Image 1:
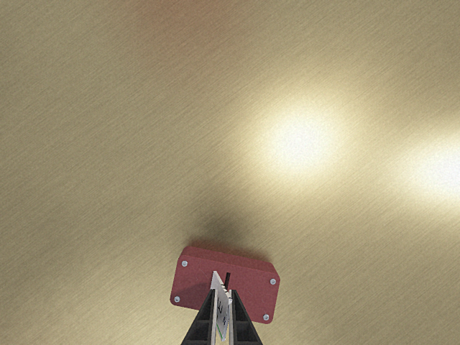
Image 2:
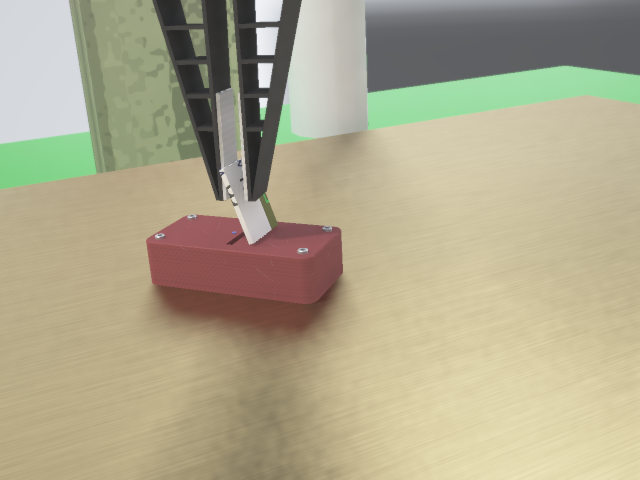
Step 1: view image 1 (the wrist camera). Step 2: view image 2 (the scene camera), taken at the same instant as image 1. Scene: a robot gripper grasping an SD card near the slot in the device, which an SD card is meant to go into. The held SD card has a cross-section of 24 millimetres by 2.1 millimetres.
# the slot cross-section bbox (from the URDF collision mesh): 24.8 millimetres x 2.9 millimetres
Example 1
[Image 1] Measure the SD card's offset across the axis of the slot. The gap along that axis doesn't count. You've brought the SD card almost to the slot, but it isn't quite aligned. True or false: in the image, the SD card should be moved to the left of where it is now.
False
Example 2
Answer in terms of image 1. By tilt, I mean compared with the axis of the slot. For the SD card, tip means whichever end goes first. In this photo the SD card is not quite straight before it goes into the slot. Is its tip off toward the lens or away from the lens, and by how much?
Toward the lens, 4°
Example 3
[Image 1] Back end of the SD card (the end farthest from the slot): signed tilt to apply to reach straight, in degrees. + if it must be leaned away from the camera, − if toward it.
-4°
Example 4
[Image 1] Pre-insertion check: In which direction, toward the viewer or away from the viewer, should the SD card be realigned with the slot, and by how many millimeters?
Away from the viewer, 1.5 mm
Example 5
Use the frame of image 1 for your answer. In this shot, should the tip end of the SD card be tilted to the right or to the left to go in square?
It should be tilted to the right.
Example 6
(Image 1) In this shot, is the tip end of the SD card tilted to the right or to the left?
It's tilted to the left.
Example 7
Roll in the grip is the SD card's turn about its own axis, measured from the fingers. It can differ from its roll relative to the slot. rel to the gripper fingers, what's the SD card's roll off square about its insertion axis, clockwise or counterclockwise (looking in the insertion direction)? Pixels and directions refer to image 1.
clockwise
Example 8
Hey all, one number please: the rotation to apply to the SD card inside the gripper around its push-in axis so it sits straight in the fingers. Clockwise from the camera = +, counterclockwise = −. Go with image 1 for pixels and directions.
-10°
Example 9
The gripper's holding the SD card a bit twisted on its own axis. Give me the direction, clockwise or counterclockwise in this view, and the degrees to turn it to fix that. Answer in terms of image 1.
Counterclockwise, 10°
